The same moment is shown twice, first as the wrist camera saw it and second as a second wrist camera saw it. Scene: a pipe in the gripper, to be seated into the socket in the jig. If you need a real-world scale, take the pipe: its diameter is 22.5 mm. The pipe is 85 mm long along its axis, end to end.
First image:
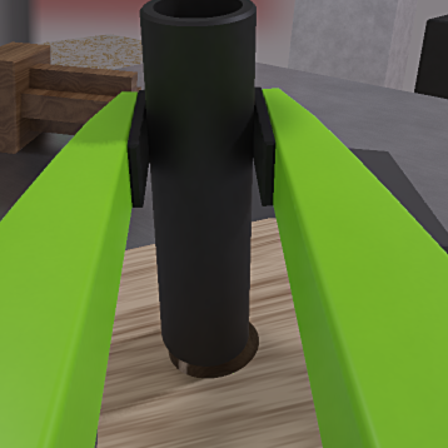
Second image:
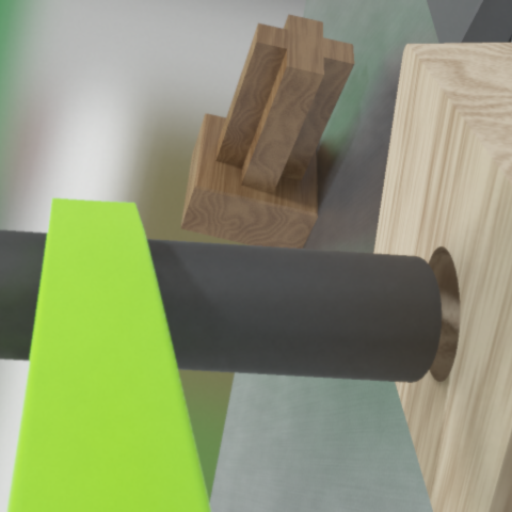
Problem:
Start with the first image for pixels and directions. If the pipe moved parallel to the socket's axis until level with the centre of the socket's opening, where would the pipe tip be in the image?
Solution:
[207, 343]
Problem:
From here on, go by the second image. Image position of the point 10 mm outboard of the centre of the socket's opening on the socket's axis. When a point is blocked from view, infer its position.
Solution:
[379, 311]
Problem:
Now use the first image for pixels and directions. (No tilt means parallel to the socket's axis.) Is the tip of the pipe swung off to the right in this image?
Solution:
No.
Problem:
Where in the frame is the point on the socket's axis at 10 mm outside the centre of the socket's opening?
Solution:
[207, 311]
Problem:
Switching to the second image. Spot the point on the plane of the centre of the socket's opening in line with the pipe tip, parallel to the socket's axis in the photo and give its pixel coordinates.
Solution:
[437, 319]
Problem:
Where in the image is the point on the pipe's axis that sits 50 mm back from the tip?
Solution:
[131, 302]
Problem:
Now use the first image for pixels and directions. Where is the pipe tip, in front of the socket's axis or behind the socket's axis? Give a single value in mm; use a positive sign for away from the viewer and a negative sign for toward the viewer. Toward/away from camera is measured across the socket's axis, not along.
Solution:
0
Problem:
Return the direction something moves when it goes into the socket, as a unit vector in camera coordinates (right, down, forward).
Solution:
[0.19, 0.93, 0.30]
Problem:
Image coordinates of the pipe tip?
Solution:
[204, 329]
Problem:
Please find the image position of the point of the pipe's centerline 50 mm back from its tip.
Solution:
[201, 163]
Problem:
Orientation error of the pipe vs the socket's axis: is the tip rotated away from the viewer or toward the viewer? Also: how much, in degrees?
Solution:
Away, 8 degrees
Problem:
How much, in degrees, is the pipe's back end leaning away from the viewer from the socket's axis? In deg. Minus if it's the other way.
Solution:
-8
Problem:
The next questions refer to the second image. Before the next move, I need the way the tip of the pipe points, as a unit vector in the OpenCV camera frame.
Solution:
[1.00, 0.06, 0.04]
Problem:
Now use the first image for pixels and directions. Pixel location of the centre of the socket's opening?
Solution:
[213, 343]
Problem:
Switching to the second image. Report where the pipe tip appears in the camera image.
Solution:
[410, 318]
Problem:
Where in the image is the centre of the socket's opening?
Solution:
[439, 313]
